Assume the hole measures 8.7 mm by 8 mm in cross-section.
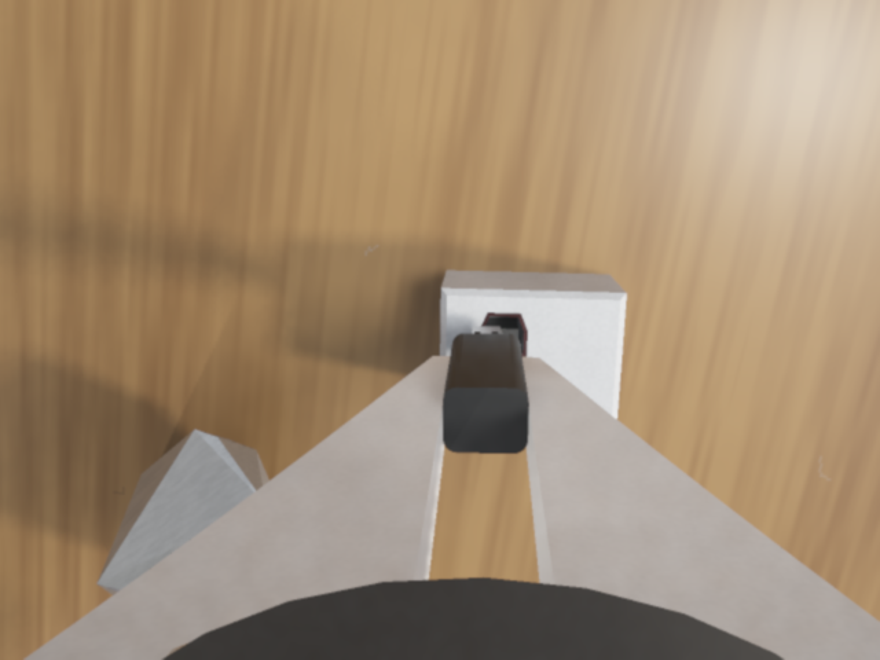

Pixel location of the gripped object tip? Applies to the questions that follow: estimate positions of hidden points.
(486, 343)
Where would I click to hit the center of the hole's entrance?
(503, 334)
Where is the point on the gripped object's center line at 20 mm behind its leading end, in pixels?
(485, 371)
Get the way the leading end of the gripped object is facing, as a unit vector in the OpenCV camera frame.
[0.06, -0.24, 0.97]
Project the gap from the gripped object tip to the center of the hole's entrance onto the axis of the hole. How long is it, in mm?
Unclear from nearly end-on: roughly 0 to 17 mm. A look from the side would settle it.
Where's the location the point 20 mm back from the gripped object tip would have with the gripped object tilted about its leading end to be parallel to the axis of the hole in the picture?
(485, 371)
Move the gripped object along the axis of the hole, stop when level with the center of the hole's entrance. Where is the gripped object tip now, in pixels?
(486, 339)
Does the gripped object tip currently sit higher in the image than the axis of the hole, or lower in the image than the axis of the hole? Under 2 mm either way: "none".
none
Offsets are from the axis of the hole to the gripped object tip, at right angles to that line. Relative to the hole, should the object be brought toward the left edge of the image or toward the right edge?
It should be brought toward the right edge.
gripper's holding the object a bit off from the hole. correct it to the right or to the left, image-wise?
to the right
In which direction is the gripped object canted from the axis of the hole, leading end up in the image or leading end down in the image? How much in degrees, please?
0°
